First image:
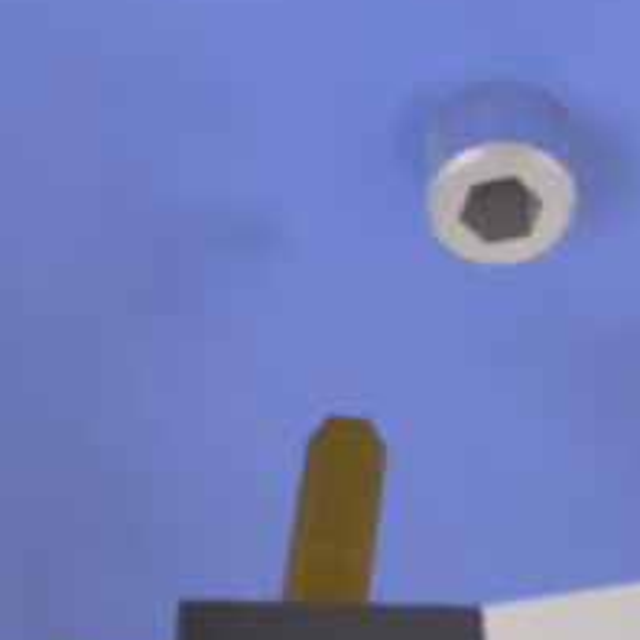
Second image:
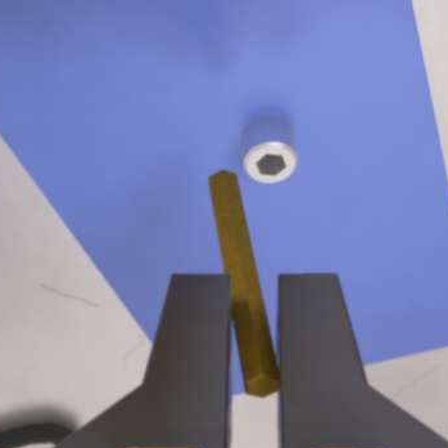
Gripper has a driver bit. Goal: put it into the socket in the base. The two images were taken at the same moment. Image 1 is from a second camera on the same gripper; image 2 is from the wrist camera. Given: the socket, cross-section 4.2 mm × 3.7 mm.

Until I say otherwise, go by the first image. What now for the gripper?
Tilt the driver bit's rear end 3.1 deg to the right and 5.0 deg further from the camera, pivoting on its tip. Turn it 17.7 deg anticlockwise, as seen from its rear end. Move the driver bit 7 mm to the right and 6 mm nearer to the camera. Then slide it straight in.
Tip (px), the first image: [347, 441]
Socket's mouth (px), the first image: [500, 210]
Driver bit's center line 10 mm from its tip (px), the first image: [327, 580]
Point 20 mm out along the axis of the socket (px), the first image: [506, 503]
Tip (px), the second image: [222, 180]
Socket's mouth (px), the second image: [271, 164]
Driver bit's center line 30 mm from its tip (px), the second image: [262, 383]
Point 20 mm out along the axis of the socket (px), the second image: [284, 281]
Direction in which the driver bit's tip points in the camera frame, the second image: [-0.12, -0.72, 0.68]
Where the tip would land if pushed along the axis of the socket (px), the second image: [219, 127]
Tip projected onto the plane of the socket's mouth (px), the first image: [353, 310]
